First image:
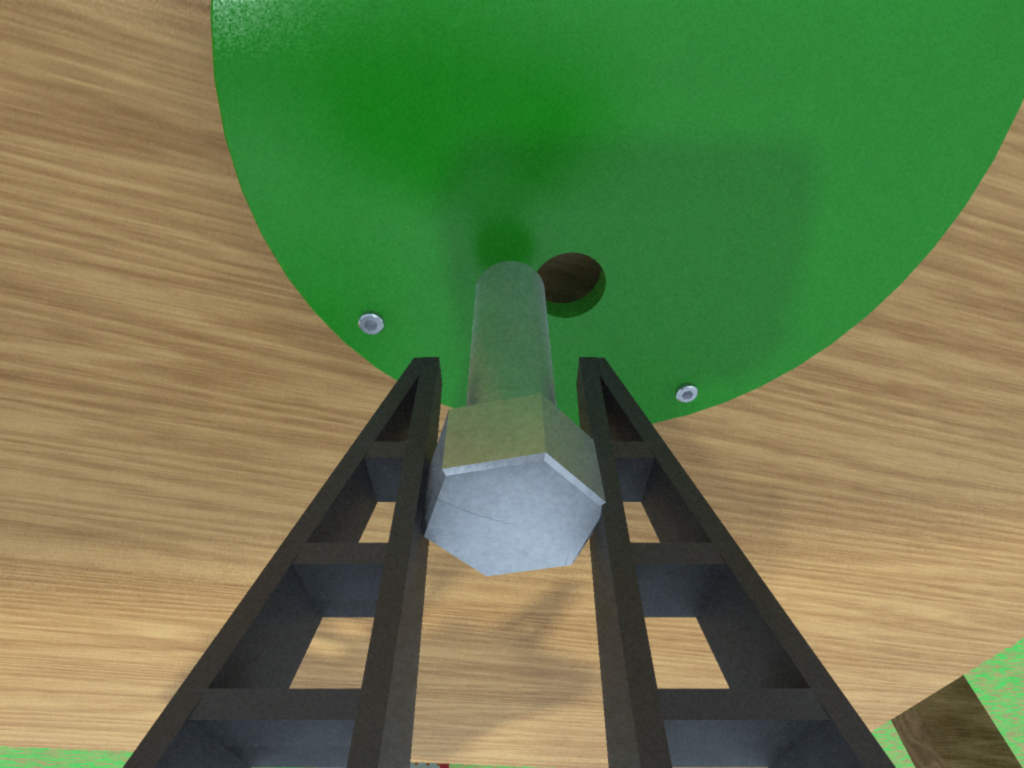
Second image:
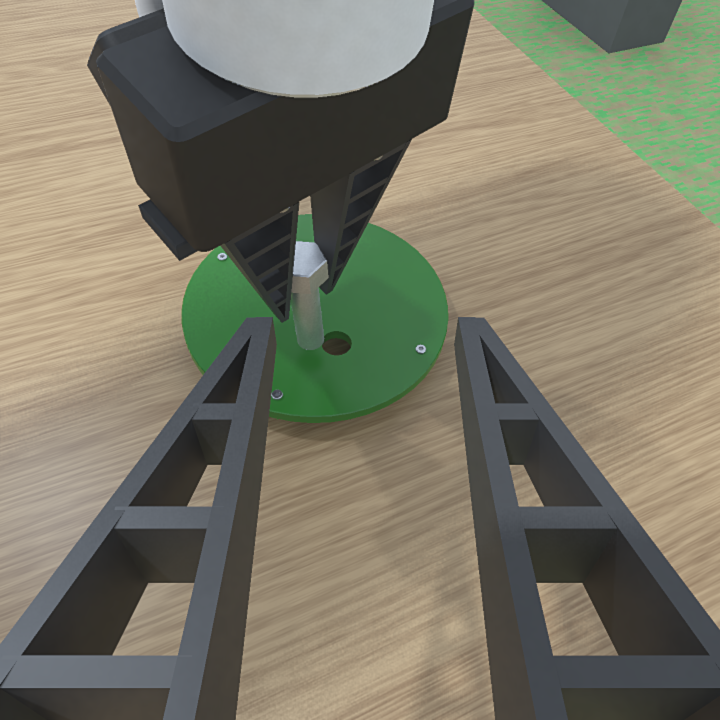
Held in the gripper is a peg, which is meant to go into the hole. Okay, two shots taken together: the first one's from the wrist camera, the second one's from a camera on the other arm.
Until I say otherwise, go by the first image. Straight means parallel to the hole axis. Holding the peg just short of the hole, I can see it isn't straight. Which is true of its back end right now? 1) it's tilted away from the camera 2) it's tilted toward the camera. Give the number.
2
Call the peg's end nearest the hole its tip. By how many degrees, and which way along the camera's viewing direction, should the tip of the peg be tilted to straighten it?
3° toward the camera
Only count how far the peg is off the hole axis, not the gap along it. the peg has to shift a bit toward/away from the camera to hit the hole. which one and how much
away, 6.0 mm
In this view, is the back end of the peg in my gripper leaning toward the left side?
Yes
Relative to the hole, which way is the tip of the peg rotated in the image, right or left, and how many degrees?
Right, 3 degrees
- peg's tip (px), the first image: [510, 292]
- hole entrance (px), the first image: [568, 286]
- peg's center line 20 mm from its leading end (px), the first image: [510, 361]
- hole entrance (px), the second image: [336, 343]
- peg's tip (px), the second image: [310, 339]
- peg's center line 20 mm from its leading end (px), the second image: [306, 309]
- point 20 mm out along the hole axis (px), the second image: [337, 314]
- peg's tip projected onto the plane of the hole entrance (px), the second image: [311, 350]
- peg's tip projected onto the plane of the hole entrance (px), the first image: [507, 269]
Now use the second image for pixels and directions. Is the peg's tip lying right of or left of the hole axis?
left
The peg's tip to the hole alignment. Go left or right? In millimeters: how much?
11.2 mm right
